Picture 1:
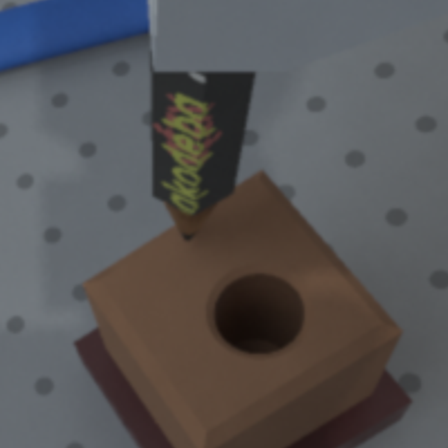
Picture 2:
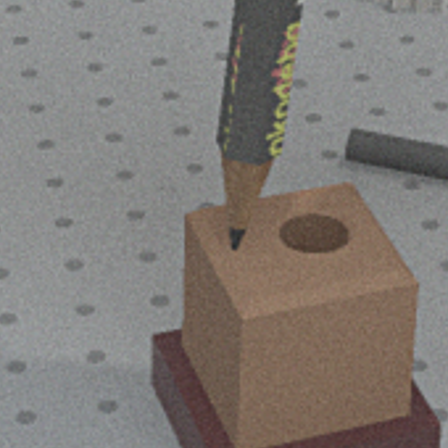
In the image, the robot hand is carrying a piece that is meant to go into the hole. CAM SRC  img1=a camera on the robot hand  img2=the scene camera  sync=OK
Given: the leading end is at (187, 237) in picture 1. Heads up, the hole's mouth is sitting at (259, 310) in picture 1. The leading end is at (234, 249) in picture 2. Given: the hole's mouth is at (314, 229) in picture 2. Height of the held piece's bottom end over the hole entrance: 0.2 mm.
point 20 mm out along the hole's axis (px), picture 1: (264, 241)
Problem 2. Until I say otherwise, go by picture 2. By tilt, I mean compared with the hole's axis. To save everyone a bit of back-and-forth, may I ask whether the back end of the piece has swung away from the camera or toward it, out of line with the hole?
Away
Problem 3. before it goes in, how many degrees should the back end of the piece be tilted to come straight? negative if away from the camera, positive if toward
+3°
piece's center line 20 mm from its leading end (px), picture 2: (249, 143)
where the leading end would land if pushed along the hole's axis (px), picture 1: (187, 238)
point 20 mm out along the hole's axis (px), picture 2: (319, 127)
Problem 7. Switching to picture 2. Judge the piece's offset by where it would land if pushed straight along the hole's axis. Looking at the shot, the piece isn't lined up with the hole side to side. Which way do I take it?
Right
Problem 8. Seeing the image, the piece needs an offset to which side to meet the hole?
The right
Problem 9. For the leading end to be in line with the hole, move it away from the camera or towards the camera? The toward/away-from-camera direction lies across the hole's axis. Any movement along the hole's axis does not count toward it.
away
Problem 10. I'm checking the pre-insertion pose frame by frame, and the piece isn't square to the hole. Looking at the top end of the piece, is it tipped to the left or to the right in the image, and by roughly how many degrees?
To the right, about 5°
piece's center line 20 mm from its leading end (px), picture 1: (192, 170)
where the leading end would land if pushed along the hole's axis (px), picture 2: (234, 250)
